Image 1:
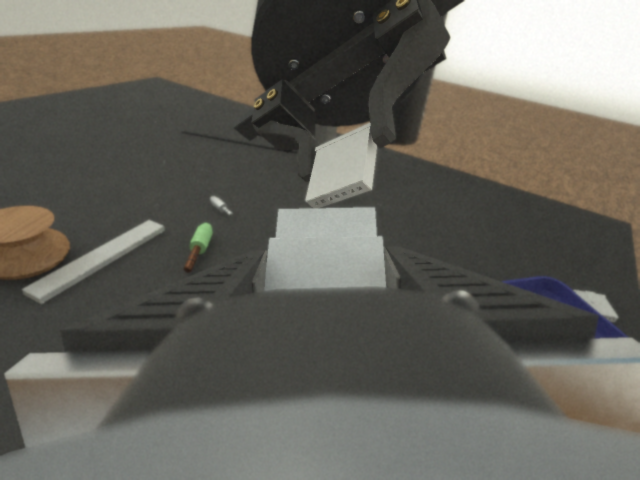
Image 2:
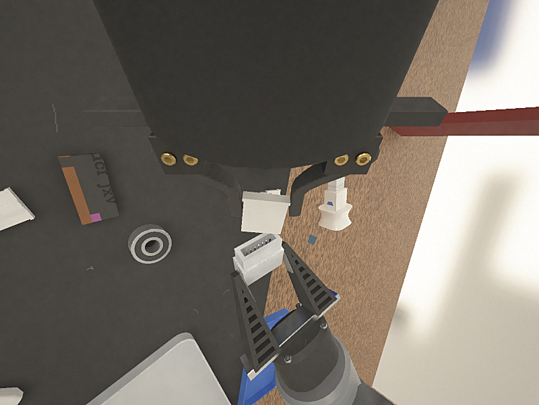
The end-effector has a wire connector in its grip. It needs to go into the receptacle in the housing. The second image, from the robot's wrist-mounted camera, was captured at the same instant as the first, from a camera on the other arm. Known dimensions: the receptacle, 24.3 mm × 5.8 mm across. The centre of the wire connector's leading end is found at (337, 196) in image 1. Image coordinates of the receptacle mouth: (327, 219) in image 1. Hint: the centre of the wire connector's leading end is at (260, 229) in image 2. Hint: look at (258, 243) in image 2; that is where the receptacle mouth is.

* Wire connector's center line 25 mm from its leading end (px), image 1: (346, 143)
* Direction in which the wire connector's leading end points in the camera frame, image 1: [-0.16, 0.83, -0.53]
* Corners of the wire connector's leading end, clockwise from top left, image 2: (241, 224), (279, 227), (280, 234), (241, 231)
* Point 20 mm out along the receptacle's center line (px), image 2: (258, 225)
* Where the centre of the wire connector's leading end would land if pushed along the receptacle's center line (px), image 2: (260, 239)
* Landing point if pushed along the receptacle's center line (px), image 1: (337, 222)

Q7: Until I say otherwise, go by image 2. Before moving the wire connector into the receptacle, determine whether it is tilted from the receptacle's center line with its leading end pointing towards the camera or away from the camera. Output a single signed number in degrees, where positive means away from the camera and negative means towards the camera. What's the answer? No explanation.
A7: -4

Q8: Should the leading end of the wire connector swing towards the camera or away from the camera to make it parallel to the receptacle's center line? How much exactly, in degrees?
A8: Away, 4°

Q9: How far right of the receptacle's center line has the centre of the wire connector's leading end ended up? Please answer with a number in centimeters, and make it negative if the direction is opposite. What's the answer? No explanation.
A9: 0.1

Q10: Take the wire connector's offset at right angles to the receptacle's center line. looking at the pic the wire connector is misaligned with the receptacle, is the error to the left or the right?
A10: to the right

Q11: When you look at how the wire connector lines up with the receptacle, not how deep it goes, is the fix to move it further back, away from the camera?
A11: No

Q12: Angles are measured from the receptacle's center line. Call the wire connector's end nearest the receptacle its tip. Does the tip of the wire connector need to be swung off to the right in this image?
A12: Yes.

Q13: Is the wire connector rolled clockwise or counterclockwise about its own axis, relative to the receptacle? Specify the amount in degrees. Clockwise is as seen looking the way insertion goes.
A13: Clockwise, 34°

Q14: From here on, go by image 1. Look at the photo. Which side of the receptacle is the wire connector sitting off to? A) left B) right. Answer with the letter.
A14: B
